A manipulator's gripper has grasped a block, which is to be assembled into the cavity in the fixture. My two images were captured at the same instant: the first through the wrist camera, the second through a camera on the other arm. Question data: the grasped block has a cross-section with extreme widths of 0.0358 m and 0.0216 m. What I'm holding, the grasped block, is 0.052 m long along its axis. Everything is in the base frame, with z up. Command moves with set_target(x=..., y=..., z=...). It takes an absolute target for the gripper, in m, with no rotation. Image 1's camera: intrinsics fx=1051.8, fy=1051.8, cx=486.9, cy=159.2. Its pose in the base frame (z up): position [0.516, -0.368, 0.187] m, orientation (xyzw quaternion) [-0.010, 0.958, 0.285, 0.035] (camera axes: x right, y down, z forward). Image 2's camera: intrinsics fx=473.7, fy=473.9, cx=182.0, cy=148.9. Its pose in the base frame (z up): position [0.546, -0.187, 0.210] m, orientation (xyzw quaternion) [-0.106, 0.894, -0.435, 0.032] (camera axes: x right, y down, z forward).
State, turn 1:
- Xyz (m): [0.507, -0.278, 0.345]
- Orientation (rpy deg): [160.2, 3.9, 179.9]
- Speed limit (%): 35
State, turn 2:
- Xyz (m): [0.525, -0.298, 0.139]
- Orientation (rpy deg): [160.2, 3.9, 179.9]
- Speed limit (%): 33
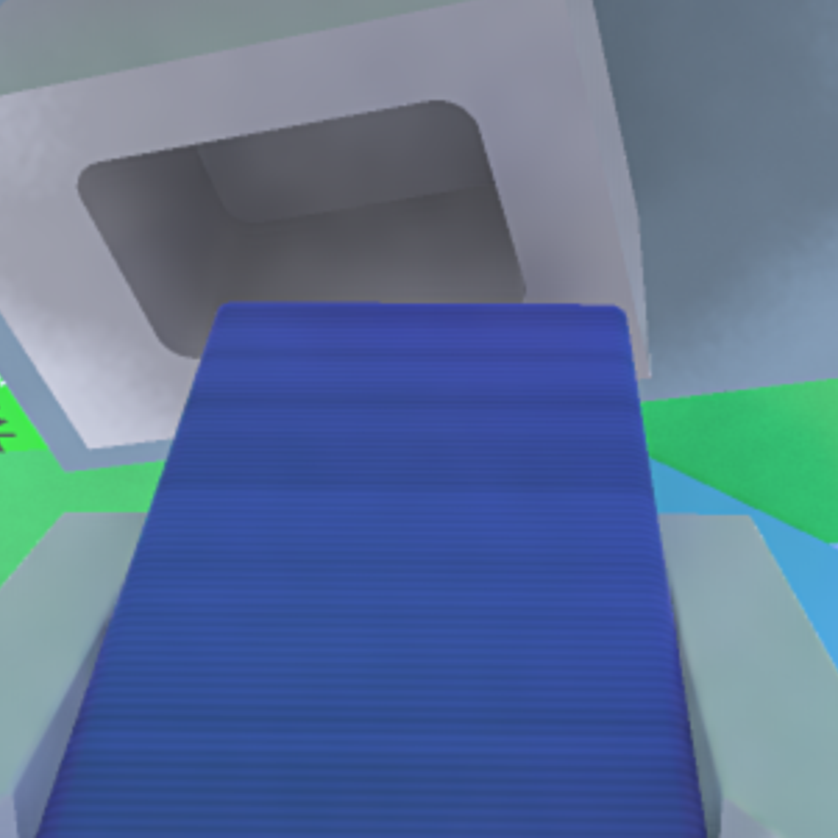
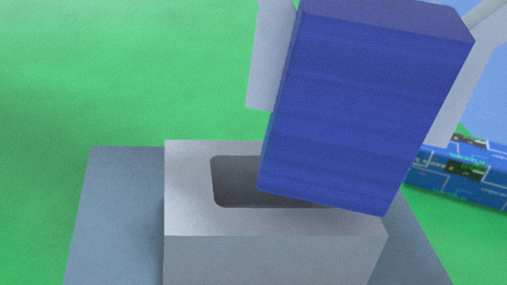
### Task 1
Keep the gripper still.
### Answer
set_target(x=0.525, y=-0.298, z=0.139)
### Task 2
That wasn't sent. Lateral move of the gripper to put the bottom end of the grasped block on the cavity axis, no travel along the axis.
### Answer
set_target(x=0.538, y=-0.307, z=0.139)
